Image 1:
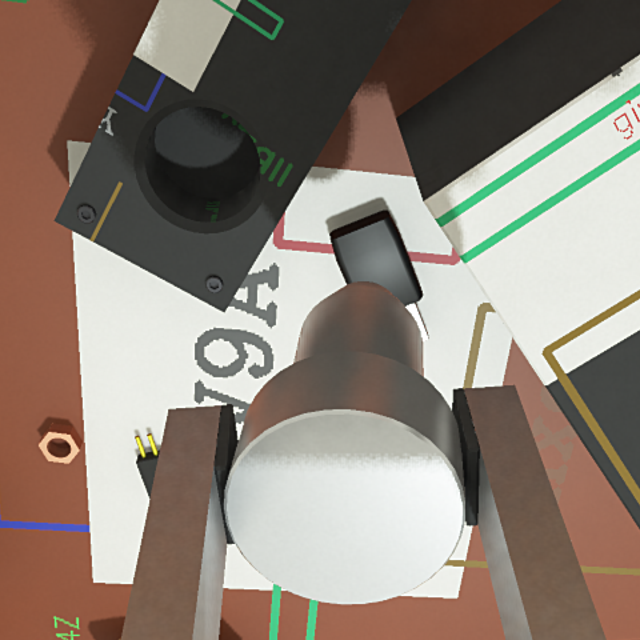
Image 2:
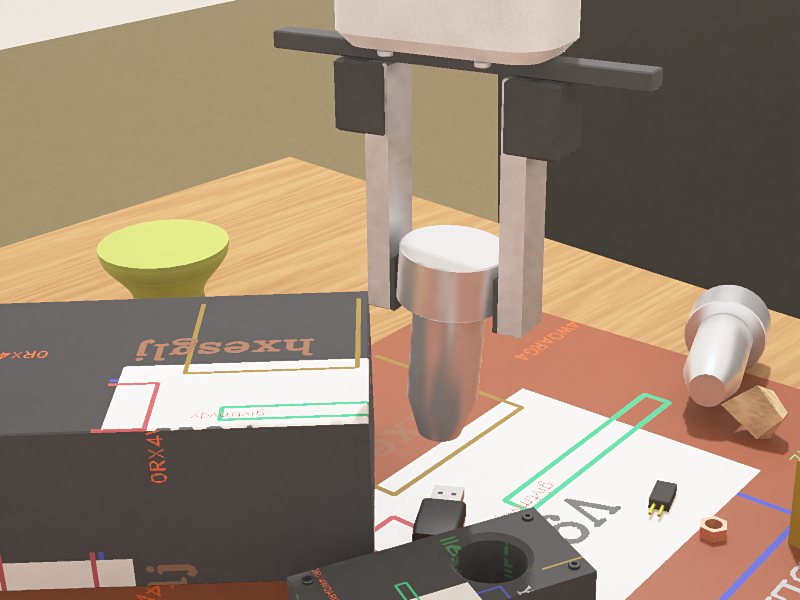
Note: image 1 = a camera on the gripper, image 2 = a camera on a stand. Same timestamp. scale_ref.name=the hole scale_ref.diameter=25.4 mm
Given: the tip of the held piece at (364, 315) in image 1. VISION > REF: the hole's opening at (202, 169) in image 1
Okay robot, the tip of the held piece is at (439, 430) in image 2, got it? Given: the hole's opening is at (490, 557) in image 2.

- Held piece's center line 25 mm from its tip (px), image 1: (358, 370)
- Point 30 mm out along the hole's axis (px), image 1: (189, 213)
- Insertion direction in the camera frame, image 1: [-0.08, -0.56, 0.83]
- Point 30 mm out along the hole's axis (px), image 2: (490, 481)
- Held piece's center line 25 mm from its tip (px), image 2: (444, 369)
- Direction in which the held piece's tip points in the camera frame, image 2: [-0.06, 0.89, 0.45]
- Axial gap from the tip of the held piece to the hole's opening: 27.9 mm
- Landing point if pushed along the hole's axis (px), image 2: (440, 496)
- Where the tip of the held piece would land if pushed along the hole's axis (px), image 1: (357, 266)
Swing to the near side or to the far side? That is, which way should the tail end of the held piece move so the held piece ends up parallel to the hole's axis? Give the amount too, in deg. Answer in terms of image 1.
Near side, 1°
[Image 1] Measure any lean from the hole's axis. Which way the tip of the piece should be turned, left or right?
It should be turned to the left.
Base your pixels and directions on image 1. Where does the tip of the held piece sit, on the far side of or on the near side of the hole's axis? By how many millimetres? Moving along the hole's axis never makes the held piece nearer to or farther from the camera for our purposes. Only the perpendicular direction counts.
Far side, 19.7 mm
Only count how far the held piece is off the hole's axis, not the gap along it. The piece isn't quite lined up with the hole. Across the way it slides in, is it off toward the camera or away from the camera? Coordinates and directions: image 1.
away
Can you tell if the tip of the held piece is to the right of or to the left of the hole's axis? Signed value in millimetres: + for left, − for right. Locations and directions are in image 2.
17.4
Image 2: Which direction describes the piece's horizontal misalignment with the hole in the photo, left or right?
Left
